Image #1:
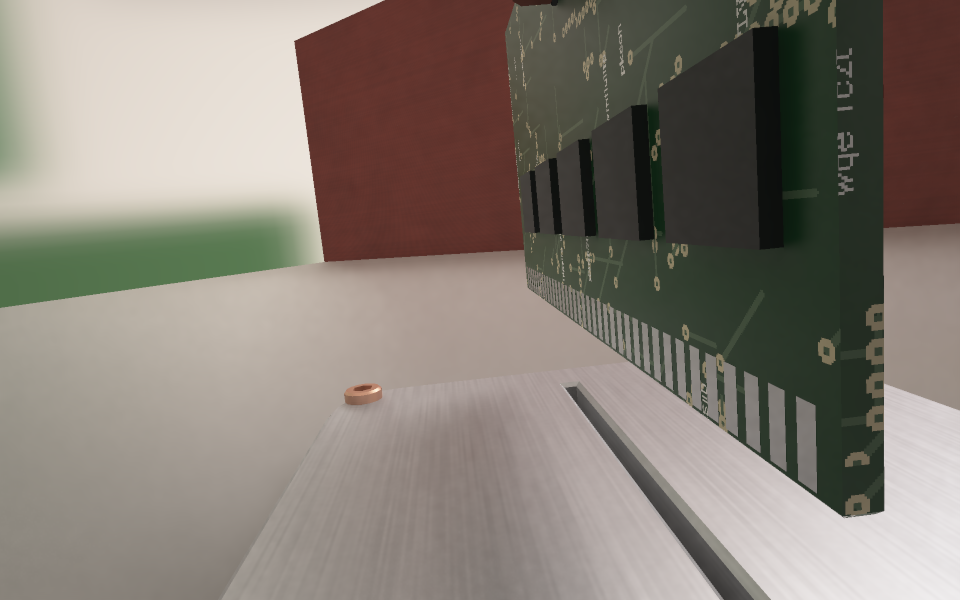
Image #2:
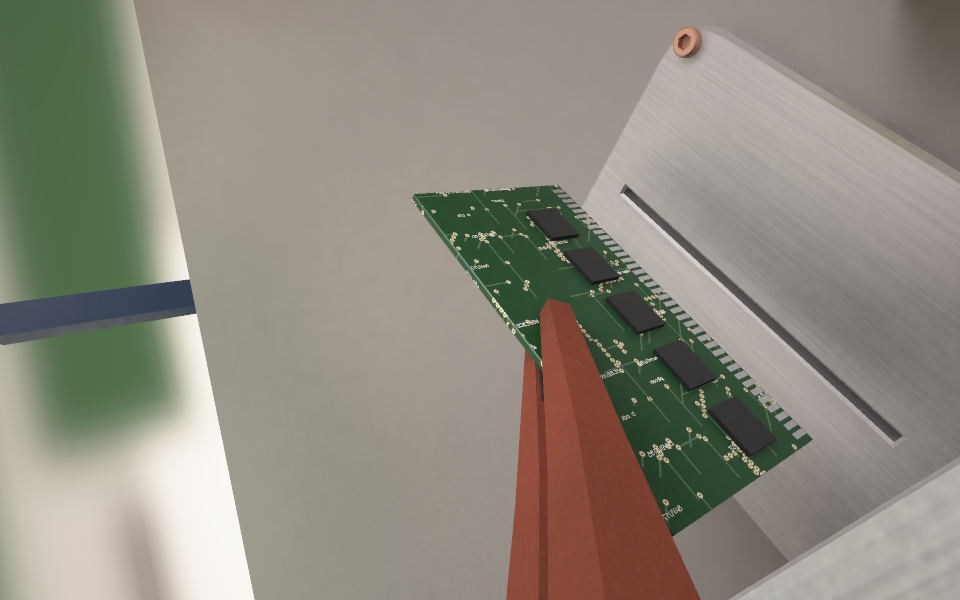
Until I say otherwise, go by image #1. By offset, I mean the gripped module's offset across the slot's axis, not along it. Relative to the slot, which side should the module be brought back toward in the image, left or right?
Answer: Right
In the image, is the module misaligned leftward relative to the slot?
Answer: Yes
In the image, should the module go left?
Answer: No
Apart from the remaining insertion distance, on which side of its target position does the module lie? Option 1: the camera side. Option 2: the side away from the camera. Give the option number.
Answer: 2
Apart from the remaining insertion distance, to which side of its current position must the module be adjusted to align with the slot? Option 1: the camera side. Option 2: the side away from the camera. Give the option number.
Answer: 1
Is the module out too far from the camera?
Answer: Yes
